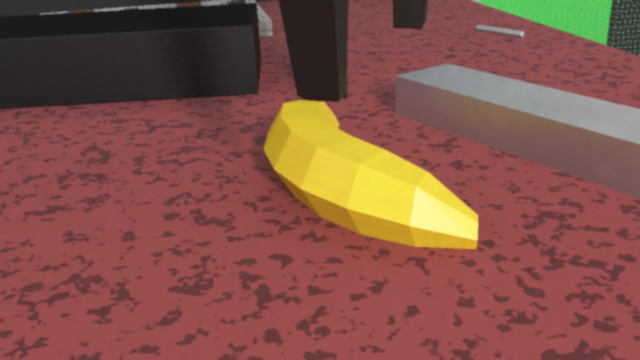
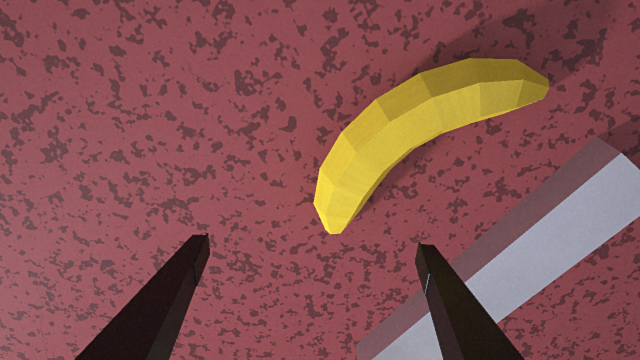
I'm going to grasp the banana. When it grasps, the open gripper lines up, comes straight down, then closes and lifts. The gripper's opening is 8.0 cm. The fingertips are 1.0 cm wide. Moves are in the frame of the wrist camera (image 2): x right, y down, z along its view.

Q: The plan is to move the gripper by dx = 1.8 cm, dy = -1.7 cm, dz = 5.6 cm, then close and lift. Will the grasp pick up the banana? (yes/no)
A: yes

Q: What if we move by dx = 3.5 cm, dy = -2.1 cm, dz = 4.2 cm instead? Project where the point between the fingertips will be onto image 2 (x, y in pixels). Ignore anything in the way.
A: (386, 189)

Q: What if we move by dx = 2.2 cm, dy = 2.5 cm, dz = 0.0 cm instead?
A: (369, 312)

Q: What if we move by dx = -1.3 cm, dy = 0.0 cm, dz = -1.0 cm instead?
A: (277, 252)

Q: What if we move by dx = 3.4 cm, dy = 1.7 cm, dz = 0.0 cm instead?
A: (401, 292)

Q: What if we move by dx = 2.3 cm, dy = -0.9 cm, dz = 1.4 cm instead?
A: (368, 221)

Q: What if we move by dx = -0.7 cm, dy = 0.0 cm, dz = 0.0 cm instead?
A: (294, 247)

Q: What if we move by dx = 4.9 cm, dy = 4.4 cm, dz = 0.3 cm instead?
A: (438, 357)
